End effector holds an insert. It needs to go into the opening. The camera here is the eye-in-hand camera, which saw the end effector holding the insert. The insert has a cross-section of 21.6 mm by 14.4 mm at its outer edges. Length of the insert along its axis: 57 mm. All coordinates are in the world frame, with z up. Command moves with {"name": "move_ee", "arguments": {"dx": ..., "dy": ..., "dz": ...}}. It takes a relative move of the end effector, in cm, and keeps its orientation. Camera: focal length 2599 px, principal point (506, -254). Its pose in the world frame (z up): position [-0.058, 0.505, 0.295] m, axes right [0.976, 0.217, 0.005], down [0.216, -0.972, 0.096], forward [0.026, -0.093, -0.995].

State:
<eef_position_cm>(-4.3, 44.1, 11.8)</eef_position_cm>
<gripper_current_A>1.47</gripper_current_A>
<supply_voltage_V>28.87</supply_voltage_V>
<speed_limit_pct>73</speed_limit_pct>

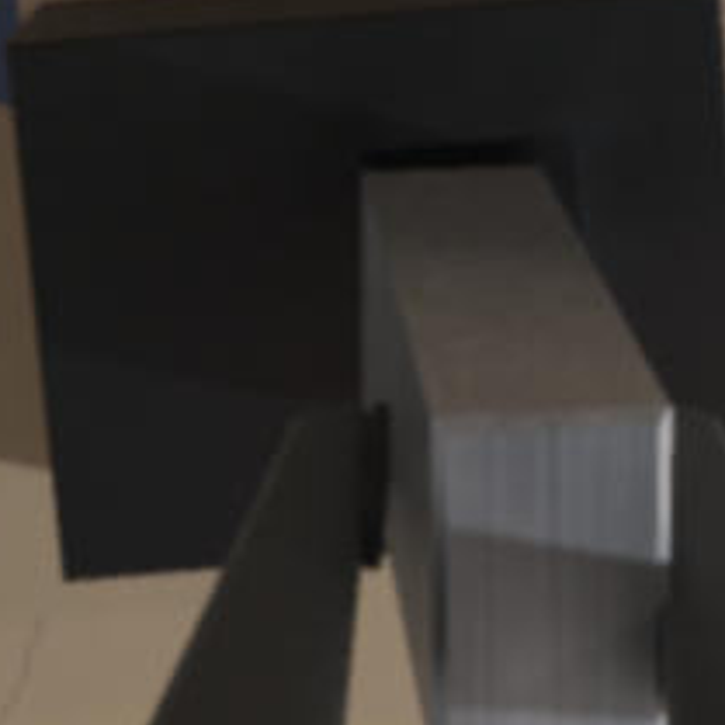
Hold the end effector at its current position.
{"name": "move_ee", "arguments": {"dx": 0.0, "dy": 0.0, "dz": 0.0}}
